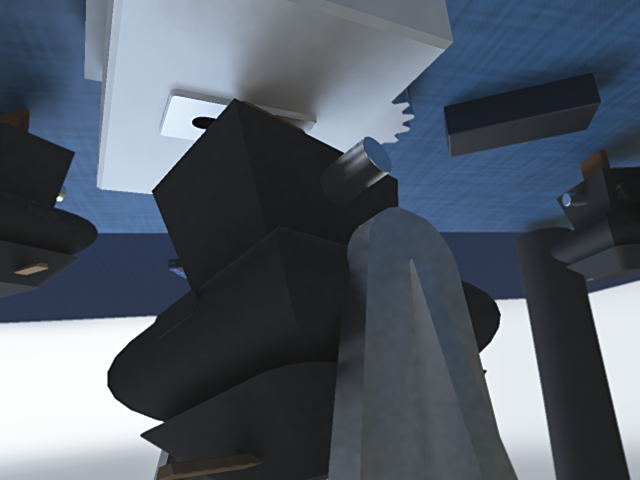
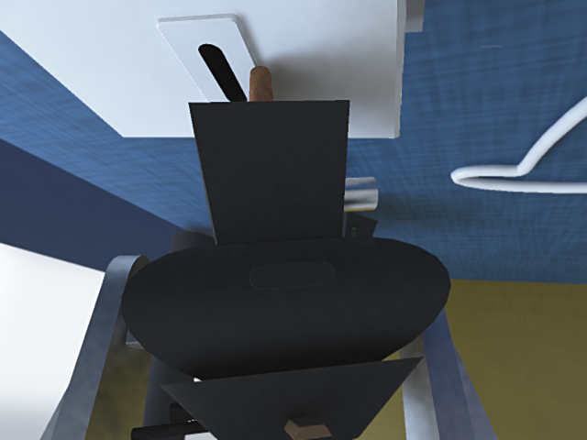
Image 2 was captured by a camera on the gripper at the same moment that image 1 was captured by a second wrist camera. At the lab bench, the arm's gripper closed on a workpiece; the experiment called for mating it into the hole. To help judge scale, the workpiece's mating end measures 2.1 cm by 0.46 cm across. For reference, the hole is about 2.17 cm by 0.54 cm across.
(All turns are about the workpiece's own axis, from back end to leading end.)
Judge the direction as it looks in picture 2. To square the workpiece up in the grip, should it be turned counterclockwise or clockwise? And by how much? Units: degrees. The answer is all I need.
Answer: 9 deg counterclockwise
